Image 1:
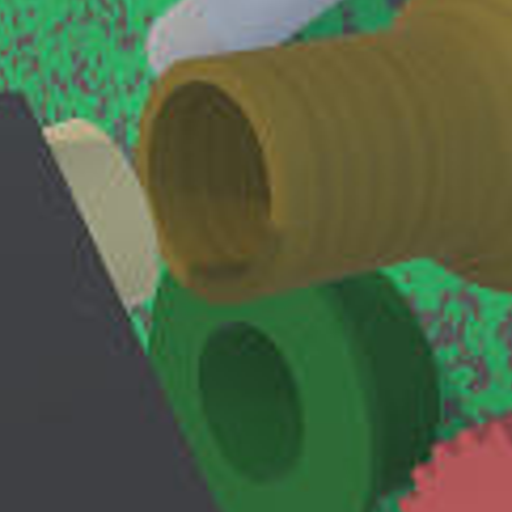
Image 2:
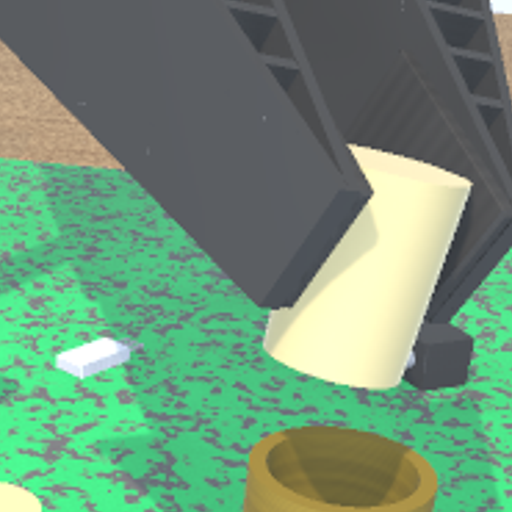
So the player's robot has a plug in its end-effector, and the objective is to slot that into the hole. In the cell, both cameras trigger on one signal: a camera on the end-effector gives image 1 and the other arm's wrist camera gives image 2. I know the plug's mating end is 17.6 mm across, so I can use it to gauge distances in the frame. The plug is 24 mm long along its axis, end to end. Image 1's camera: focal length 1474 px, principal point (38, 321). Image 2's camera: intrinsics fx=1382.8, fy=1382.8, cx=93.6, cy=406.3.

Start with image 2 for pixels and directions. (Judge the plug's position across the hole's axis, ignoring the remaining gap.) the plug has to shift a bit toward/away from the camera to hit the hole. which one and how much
toward, 2 mm
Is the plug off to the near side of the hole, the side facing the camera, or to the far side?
far
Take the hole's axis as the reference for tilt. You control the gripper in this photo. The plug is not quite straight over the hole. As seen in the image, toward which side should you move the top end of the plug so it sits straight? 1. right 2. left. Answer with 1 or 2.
2
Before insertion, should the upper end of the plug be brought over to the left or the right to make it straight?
left
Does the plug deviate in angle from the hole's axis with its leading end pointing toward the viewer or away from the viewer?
Toward
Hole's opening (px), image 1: (205, 183)
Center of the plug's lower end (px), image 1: (105, 212)
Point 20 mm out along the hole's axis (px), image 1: (14, 220)
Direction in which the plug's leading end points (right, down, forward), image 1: [0.86, -0.37, 0.35]
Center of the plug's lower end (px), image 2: (331, 361)
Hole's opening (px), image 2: (342, 468)
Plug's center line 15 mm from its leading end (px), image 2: (367, 240)
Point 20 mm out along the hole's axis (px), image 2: (365, 315)
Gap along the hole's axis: 13 mm
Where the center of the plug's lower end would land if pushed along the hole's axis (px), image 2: (317, 459)
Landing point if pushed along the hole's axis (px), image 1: (228, 187)
